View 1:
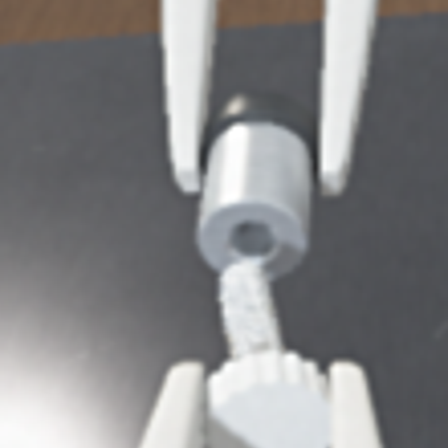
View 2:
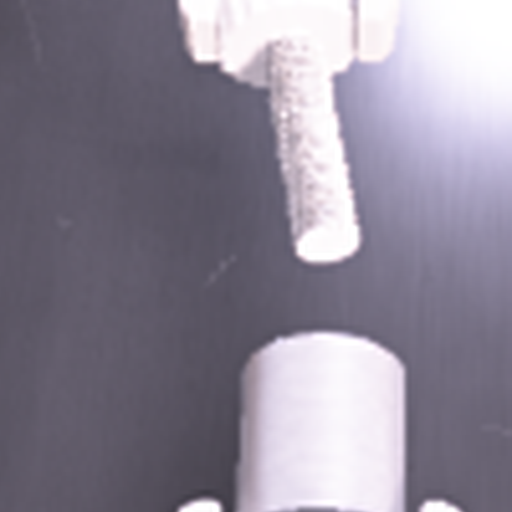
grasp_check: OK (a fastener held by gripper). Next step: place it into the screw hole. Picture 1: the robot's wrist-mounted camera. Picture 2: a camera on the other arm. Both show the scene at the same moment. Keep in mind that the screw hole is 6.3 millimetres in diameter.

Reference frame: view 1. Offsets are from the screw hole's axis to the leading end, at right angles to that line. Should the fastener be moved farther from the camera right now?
Yes
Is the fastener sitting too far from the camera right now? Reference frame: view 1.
No
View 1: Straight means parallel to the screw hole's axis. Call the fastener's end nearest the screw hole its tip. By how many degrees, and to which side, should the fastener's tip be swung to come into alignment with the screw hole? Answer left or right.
9 degrees, right
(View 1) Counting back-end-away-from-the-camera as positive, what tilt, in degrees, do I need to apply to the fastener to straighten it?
6 degrees
